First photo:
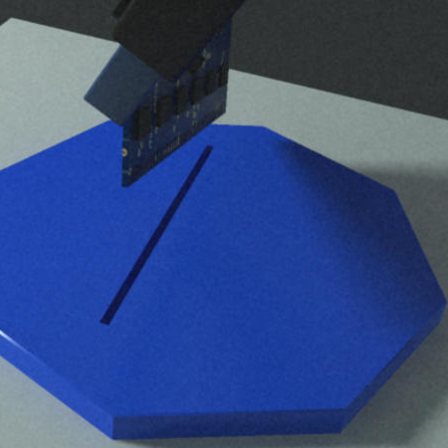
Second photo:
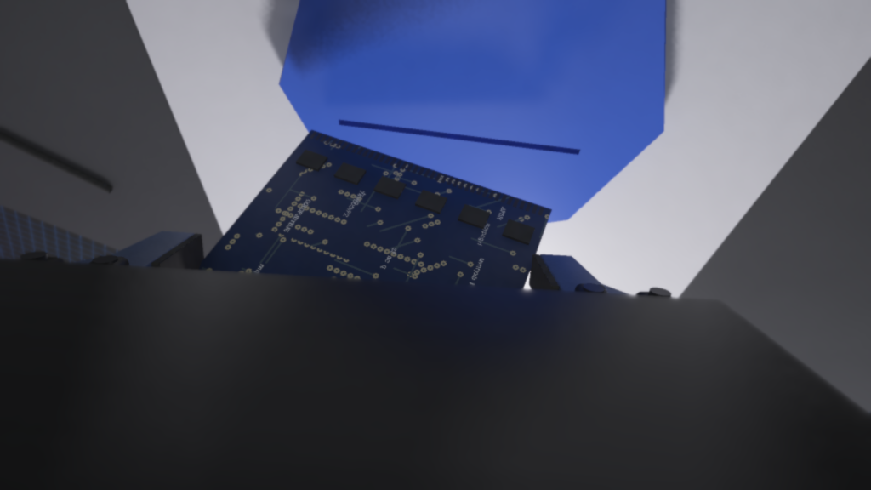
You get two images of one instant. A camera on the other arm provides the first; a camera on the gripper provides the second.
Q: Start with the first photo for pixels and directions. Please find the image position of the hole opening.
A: (165, 221)
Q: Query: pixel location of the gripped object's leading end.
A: (182, 143)
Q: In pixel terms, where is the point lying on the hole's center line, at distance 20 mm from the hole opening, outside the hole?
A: (170, 158)
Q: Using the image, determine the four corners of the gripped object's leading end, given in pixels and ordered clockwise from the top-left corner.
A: (124, 184), (219, 113), (224, 114), (131, 185)
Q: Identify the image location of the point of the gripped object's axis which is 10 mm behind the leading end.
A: (184, 106)
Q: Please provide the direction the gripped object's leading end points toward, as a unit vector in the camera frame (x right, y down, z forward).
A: [-0.08, 0.93, 0.35]
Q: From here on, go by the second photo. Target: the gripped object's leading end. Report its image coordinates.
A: (425, 168)
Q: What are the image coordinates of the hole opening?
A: (458, 137)
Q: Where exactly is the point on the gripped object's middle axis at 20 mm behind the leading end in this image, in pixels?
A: (399, 212)
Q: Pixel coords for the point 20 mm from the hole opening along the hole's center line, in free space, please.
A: (452, 173)
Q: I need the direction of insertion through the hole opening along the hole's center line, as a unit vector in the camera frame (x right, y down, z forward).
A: [0.12, -0.75, 0.65]
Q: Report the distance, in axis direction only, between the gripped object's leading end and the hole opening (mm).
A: 19.6
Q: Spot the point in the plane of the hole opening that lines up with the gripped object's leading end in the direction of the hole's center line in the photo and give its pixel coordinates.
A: (432, 133)
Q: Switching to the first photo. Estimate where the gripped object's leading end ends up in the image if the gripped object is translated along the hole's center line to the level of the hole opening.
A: (177, 204)
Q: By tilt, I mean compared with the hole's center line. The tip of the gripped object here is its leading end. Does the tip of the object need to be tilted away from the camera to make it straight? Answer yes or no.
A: yes
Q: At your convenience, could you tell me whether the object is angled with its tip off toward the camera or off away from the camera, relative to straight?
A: Toward
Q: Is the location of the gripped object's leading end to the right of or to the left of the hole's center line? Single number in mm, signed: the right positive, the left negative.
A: +2.8
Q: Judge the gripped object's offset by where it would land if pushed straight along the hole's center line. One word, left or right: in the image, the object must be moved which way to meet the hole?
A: left
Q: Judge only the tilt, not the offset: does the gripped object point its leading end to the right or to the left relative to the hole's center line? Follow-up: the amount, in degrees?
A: 2 deg right
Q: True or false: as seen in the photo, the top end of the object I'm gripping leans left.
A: True
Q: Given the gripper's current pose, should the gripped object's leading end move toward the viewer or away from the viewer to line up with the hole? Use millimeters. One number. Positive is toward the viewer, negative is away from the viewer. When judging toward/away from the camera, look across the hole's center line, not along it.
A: +8.6
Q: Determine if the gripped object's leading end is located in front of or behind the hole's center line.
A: behind
